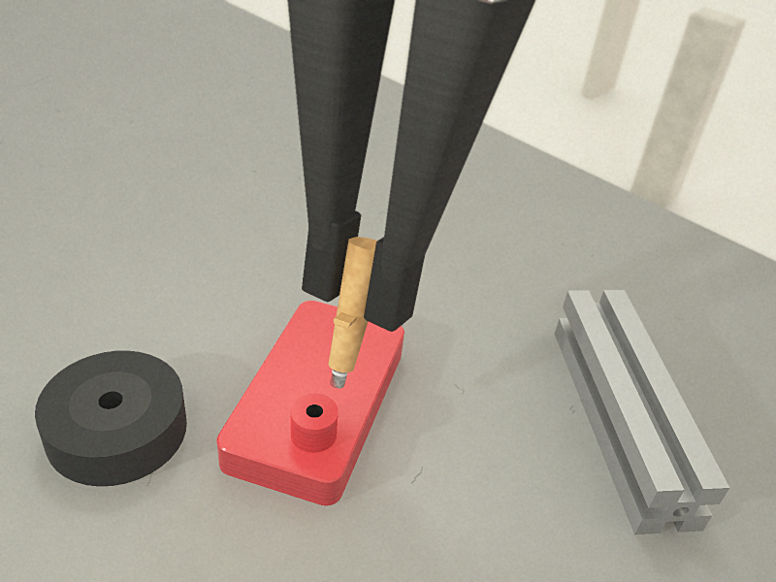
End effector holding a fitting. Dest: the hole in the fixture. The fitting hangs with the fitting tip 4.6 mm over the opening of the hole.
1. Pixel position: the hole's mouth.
[314, 411]
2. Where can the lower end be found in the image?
[336, 385]
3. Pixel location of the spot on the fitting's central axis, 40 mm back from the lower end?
[368, 245]
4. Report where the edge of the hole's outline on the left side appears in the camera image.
[305, 410]
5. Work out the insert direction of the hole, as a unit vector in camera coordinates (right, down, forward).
[-0.08, 0.76, 0.64]
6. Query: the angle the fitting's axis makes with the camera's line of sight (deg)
64 degrees
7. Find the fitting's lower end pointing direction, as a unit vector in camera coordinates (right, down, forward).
[-0.22, 0.92, 0.32]
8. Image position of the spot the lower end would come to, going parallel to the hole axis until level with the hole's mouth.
[336, 396]
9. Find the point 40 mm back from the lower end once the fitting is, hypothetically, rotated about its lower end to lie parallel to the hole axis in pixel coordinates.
[343, 269]
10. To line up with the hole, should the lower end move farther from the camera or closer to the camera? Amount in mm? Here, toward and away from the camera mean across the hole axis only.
Closer, 5.4 mm
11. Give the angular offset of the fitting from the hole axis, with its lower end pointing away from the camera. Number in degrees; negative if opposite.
-20
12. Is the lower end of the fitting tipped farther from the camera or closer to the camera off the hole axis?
Closer
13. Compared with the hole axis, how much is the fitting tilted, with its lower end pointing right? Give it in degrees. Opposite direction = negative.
-9
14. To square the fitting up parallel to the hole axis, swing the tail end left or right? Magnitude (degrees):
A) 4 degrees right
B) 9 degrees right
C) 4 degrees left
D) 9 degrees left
D
